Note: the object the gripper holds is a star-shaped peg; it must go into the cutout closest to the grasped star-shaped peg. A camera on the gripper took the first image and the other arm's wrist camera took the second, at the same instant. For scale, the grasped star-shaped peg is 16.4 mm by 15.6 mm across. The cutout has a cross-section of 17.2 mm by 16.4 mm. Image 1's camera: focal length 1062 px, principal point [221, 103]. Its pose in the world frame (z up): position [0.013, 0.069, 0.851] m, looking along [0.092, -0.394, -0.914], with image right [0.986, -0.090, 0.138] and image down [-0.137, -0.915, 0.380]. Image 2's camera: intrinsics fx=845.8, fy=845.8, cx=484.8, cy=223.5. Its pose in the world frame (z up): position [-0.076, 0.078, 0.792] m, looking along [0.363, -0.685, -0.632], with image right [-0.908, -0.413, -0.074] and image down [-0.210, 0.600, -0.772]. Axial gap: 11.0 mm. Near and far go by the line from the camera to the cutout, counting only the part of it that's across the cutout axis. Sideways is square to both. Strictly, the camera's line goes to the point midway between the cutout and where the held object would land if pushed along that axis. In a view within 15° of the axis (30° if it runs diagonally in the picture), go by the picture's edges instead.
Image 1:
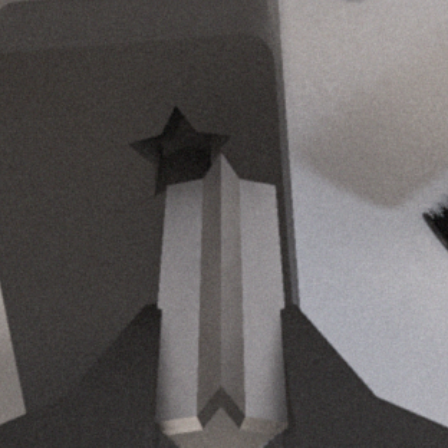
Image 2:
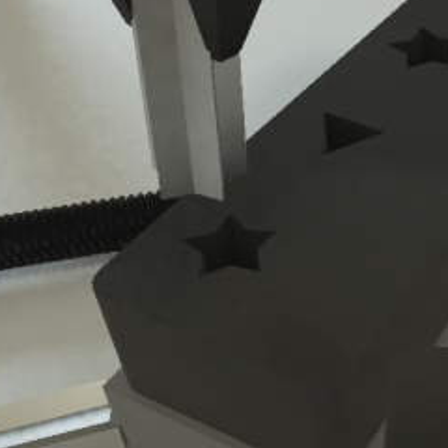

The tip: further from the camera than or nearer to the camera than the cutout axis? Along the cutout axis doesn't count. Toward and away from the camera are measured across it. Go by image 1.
further

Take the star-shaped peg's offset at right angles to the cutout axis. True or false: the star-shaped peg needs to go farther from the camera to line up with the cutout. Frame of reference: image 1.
False

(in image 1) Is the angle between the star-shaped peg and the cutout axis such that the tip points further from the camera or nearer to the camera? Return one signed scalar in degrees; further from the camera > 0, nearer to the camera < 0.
-6.7

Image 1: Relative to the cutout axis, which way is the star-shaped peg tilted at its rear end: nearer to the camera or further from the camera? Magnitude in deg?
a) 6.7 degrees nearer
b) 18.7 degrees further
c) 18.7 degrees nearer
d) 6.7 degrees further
d

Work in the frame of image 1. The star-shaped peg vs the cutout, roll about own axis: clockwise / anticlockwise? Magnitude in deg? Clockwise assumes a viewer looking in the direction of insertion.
clockwise, 5.2 degrees

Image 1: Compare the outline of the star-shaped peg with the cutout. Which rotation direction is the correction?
Counterclockwise
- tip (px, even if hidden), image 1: [221, 196]
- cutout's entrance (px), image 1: [181, 155]
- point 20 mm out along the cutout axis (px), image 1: [175, 215]
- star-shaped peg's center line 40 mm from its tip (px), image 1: [221, 384]
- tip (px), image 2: [199, 182]
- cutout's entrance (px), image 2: [230, 246]
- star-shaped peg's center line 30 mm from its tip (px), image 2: [181, 24]
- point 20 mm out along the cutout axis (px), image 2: [212, 160]
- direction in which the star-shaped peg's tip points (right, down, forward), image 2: [-0.11, 0.80, 0.59]
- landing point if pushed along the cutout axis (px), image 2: [209, 227]
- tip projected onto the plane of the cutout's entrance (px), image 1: [221, 164]

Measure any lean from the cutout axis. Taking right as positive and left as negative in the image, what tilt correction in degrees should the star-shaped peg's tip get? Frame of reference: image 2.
4.9°

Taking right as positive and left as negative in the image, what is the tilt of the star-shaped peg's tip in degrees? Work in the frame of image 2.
-4.9°
